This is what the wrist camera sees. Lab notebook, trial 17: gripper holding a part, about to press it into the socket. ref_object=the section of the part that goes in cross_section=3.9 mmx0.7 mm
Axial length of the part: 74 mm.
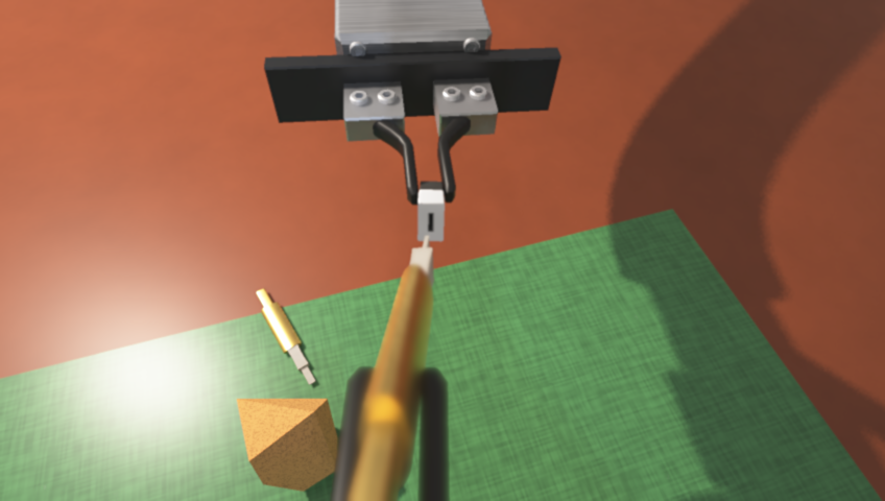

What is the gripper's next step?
Swing the part's tail end 4° right, pivoting on its tip. Turn it 4° clockwise, as seen from its tail end. Shift the part 0.7 mm right and 0.8 mm towards the camera. Then slide it straight in.
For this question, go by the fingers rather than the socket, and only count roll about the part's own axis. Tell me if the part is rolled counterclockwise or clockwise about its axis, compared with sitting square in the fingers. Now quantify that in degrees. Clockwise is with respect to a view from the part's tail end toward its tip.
Counterclockwise, 4°
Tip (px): [427, 244]
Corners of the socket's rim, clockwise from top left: [429, 213], [433, 213], [432, 230], [428, 230]
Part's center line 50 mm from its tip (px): [398, 386]
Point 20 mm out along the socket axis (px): [430, 252]
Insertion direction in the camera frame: [-0.02, -0.34, 0.94]
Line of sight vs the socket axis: 17°
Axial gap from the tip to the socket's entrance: 13.3 mm
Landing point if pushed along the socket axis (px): [428, 225]
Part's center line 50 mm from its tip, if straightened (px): [424, 387]
